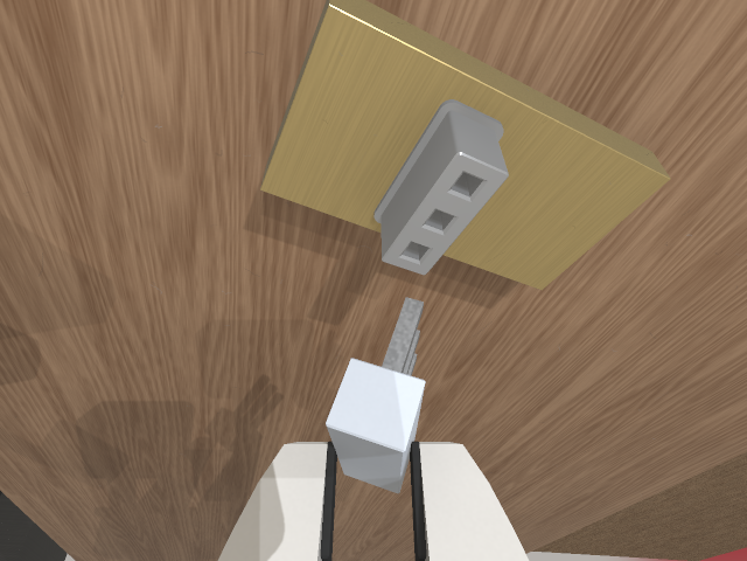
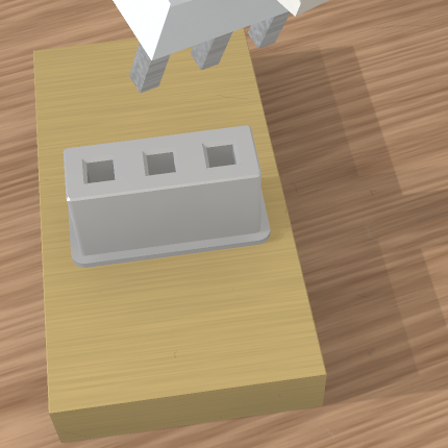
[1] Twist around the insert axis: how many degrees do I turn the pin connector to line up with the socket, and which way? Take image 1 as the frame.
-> 26°, clockwise

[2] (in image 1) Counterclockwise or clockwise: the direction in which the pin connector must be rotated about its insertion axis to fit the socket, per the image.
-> clockwise

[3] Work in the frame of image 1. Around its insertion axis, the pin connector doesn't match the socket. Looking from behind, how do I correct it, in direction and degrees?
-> Clockwise by 26°

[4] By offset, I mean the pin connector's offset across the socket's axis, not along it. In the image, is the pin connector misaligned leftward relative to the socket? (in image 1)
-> Yes

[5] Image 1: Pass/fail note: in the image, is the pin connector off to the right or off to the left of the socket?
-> Off to the left

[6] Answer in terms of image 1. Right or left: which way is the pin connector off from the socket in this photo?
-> It's off to the left.

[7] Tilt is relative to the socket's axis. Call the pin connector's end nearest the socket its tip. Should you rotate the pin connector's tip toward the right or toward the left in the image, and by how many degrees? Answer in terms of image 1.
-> Toward the left, 20°

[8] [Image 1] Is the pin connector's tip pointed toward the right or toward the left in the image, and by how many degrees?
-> Toward the right, 20°

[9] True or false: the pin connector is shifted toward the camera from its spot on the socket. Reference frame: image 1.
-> False

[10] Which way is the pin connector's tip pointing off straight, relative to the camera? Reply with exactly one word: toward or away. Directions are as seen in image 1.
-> toward

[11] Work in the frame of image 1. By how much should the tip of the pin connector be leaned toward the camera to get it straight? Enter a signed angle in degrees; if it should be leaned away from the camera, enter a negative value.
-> -5°
